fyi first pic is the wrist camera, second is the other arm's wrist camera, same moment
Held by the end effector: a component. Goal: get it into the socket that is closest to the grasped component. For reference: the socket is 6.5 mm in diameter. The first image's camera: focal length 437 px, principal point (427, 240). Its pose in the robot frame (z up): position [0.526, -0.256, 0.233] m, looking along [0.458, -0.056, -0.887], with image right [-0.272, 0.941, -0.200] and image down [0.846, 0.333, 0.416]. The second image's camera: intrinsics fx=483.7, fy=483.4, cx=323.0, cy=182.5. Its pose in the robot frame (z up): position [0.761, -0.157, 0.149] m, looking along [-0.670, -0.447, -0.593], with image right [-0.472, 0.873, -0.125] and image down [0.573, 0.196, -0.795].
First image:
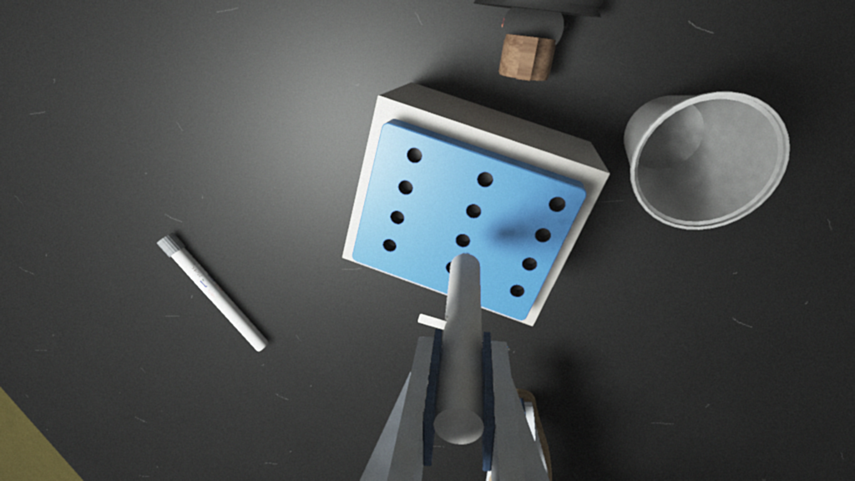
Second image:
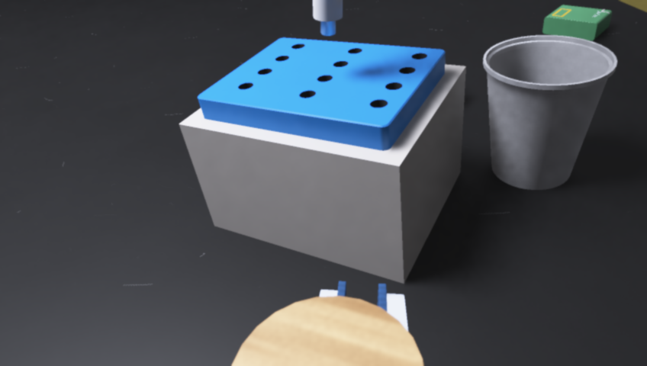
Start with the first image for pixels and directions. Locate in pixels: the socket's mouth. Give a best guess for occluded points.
(462, 240)

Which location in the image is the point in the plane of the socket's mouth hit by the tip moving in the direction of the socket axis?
(471, 239)

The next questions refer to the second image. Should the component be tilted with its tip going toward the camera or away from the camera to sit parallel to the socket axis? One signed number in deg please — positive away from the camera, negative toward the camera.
-2

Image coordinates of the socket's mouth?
(324, 78)

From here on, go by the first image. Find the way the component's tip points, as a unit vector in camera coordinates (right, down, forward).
[0.10, -0.42, 0.90]

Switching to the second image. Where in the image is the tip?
(328, 33)

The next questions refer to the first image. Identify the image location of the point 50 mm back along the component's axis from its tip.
(462, 340)

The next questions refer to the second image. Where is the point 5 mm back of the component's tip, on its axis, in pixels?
(328, 20)

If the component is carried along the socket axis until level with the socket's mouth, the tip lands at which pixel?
(333, 77)

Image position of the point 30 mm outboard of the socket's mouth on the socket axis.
(314, 2)

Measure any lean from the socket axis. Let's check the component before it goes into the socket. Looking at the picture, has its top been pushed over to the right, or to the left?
Right

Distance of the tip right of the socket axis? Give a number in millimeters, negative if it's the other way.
+3.6

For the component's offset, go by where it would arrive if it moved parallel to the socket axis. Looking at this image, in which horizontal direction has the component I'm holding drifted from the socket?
To the right.

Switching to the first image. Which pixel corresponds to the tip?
(465, 258)

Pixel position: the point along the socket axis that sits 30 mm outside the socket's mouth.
(452, 275)
